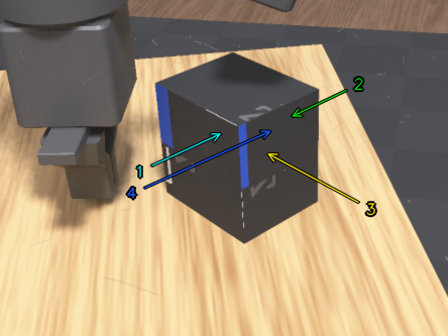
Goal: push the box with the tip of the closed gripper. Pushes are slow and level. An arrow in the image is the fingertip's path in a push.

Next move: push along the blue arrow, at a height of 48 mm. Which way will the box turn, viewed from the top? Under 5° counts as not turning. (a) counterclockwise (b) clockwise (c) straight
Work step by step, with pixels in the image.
The push goes from (144, 187) to (269, 131).
In the image, it goes mostly right.
The center of mass is at (238, 143). Projected to the push's height, it's at (236, 113).
The push's line passes below the center of mass.
Pushing right, below the center of mass, turns it counterclockwise.
Answer: a
